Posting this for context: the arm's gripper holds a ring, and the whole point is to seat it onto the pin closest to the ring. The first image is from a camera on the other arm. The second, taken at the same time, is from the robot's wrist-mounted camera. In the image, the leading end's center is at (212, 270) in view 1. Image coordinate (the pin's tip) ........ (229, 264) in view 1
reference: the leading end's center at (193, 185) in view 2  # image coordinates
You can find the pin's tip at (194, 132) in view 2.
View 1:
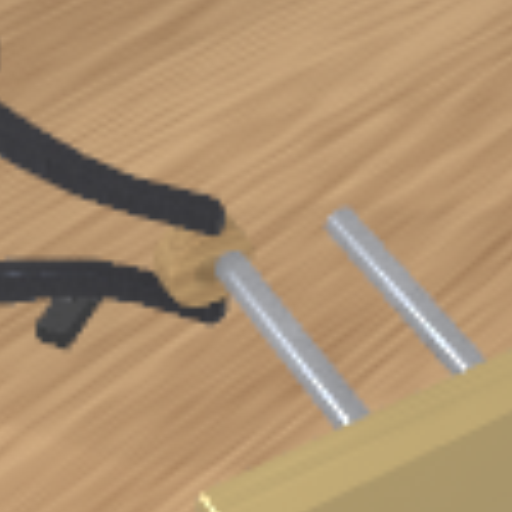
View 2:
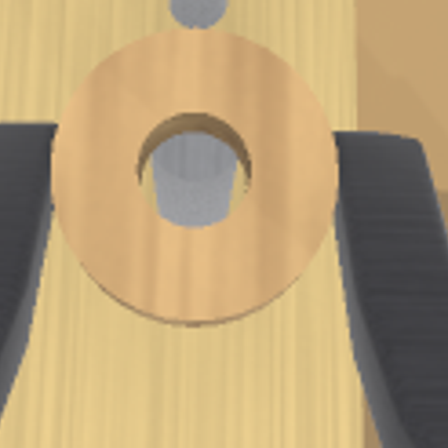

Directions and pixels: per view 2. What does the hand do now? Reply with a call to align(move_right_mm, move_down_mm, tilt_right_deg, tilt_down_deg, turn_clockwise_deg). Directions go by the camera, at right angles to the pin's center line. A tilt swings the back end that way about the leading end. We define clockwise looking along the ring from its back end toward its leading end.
align(0.1, -3.4, 0, 0, 0)
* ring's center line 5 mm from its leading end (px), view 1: (199, 253)
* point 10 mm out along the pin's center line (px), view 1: (203, 231)
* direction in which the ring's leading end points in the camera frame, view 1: [0.55, 0.67, -0.50]
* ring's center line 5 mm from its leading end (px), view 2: (193, 173)
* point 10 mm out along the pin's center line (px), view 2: (195, 101)
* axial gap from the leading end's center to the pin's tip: 0.1 mm
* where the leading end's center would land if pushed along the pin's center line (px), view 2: (193, 186)
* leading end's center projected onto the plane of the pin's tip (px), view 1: (212, 270)
